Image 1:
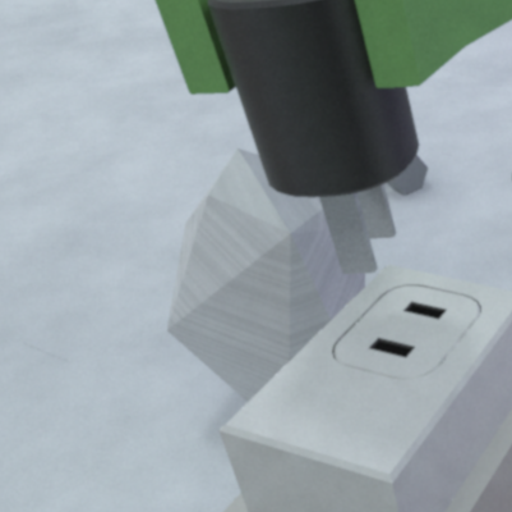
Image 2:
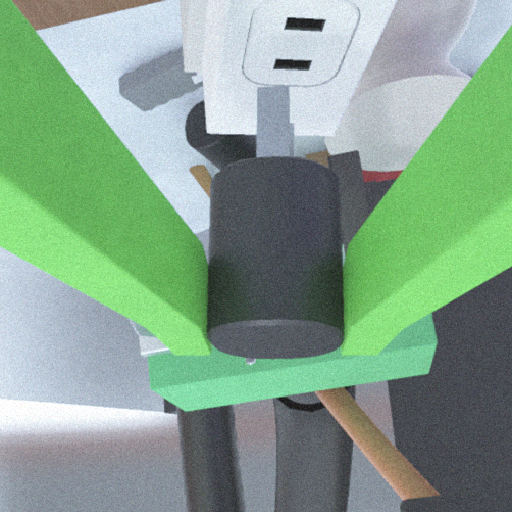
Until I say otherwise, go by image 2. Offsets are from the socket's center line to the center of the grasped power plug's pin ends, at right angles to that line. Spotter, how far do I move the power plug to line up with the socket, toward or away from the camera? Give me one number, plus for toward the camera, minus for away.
-2.4 mm
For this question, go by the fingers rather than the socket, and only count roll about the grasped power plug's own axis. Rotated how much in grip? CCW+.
+5°
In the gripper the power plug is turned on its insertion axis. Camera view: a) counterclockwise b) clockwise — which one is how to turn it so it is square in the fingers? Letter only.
b
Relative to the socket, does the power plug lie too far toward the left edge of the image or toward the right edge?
It lies too far toward the left edge.
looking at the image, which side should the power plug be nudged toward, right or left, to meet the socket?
right
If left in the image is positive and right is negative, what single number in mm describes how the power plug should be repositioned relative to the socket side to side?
-6.0 mm
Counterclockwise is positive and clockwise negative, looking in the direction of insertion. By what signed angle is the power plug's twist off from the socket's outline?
+16°
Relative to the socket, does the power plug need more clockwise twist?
Yes.
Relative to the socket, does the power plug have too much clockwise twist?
No.
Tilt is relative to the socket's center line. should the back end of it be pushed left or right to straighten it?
right
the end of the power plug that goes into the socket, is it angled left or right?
right
